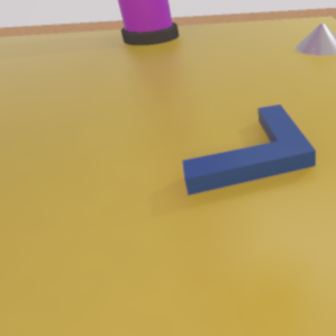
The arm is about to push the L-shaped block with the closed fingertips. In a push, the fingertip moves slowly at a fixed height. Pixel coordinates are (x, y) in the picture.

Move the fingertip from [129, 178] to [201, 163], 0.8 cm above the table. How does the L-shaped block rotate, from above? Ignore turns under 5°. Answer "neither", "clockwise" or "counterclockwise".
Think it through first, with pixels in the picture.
In the picture, it goes mostly right.
The center of mass is at [262, 148].
The push's line passes through the center of mass.
Pushing right, through the center of mass, slides it with almost no turn.
Answer: neither
